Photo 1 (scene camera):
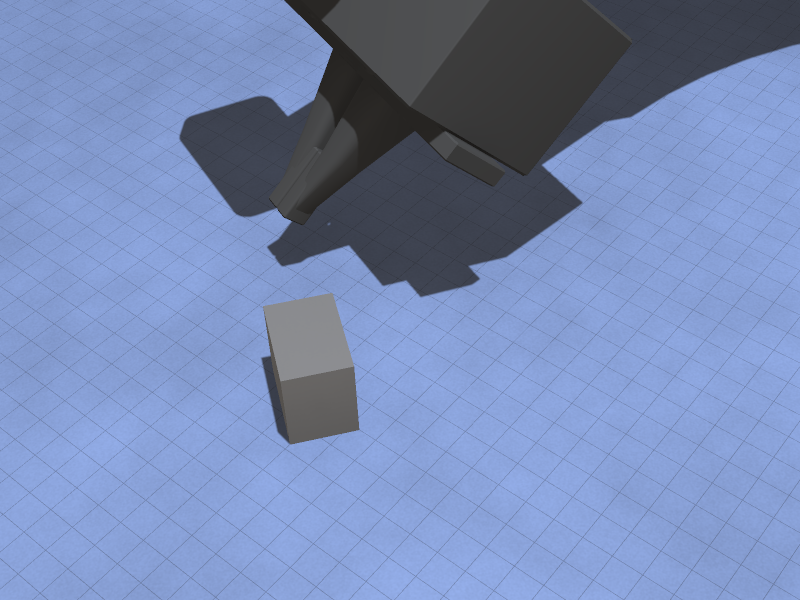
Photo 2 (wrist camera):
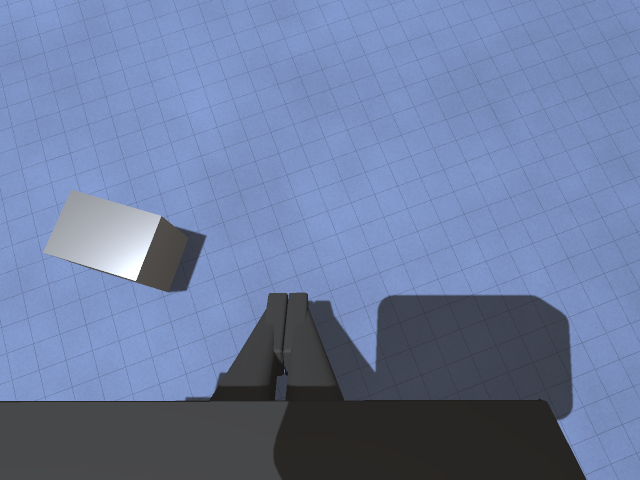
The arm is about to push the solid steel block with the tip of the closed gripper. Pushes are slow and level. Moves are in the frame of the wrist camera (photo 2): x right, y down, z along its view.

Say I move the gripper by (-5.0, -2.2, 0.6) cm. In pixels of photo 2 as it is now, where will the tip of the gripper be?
(125, 229)

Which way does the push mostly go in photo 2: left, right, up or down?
left

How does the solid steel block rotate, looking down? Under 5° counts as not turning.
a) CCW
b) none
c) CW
a

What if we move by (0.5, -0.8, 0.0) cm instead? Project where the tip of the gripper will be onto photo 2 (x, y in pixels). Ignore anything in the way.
(307, 275)

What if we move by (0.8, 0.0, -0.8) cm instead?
(316, 308)

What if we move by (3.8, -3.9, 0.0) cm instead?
(417, 172)
